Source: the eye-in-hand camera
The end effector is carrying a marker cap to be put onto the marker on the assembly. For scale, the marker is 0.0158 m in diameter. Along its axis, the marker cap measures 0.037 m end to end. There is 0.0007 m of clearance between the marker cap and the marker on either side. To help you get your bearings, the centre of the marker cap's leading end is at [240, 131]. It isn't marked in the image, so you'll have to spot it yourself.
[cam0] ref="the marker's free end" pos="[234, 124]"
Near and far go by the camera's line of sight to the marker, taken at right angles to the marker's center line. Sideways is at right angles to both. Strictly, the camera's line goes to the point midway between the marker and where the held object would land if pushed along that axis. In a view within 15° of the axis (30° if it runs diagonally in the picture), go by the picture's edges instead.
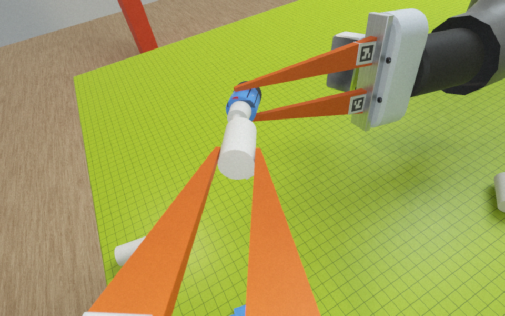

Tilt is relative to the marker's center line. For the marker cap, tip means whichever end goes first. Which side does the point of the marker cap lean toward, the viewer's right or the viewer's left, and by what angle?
The viewer's left, 6°
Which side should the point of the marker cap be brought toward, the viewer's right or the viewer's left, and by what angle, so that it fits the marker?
The viewer's right, 6°
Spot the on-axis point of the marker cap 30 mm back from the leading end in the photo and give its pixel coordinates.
[237, 157]
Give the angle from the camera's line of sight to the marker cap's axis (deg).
30°
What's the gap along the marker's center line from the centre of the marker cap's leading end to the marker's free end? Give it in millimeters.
3.5 mm
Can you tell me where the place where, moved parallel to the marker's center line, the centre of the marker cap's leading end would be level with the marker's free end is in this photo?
[241, 128]
